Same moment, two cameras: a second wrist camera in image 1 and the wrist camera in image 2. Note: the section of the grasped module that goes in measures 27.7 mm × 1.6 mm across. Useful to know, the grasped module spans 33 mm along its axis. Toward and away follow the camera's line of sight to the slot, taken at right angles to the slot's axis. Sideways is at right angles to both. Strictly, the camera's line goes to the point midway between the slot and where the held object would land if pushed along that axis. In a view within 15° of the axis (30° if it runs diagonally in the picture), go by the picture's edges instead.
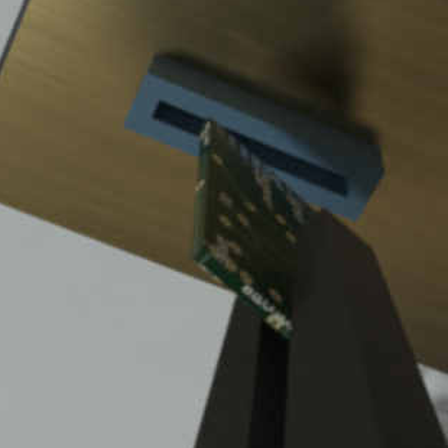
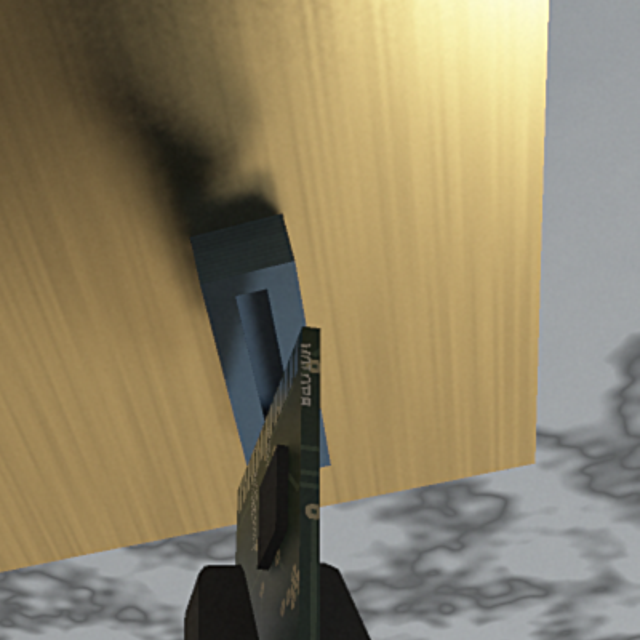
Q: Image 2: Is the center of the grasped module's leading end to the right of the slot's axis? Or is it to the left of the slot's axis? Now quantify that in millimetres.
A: left, 0.2 mm
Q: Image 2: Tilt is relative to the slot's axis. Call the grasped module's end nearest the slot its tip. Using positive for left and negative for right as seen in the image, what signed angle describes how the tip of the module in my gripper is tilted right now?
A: -11°
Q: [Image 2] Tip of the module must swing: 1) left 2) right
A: 1
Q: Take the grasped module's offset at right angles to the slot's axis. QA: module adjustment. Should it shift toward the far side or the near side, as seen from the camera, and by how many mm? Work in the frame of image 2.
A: Far side, 4.5 mm
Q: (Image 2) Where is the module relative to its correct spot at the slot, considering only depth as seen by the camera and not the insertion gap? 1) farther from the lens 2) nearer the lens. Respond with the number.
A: 2
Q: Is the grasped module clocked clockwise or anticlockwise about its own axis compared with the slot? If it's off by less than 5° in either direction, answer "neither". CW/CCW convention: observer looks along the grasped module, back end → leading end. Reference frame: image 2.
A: clockwise
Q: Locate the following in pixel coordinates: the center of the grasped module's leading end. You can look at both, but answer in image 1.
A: (285, 191)
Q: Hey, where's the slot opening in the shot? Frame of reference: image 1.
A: (255, 150)
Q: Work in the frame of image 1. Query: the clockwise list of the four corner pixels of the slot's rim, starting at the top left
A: (159, 99), (356, 181), (347, 198), (150, 117)
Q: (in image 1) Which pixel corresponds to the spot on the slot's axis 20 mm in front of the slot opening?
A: (245, 245)
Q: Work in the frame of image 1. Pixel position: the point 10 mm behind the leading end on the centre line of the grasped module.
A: (291, 227)
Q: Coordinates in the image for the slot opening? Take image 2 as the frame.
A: (270, 382)
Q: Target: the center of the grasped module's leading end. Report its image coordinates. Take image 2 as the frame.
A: (275, 413)
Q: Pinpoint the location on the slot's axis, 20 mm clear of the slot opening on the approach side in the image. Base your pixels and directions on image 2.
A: (310, 550)
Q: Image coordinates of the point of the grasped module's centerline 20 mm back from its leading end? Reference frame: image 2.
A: (271, 598)
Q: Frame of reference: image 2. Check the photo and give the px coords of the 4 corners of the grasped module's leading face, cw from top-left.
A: (302, 324), (320, 326), (253, 489), (238, 487)
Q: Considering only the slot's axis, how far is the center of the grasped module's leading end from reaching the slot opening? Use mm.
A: 7.0 mm
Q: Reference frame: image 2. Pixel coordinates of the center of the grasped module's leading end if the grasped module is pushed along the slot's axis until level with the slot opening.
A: (262, 357)
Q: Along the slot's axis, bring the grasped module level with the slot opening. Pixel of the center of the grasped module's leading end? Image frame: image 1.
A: (286, 161)
